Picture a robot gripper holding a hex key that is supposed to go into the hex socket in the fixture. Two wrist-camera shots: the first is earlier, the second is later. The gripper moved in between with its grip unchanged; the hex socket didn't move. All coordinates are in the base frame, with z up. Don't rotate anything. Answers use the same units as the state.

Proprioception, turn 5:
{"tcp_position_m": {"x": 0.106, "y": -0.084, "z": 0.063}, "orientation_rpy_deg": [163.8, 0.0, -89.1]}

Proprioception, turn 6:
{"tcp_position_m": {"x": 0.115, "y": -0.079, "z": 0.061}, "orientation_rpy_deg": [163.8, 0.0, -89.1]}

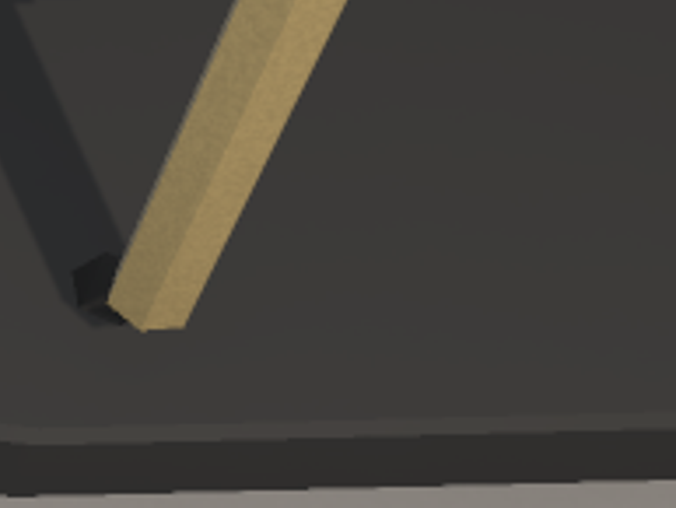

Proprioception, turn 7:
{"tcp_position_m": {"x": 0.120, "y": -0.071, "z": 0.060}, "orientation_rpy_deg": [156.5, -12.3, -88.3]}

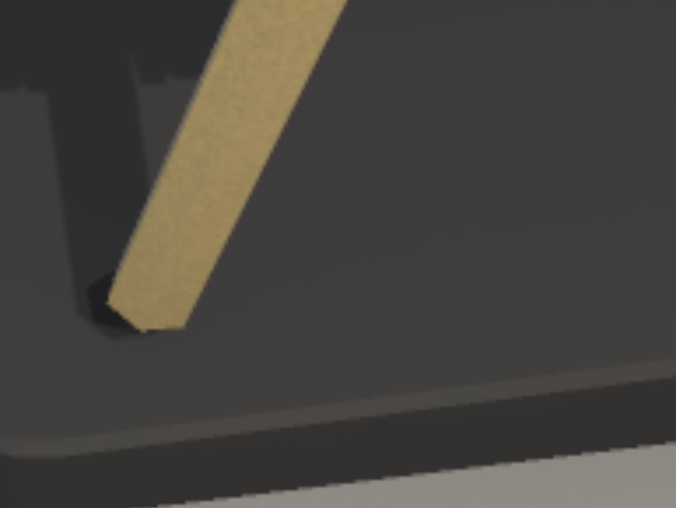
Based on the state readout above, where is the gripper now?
{"x": 0.120, "y": -0.071, "z": 0.060}
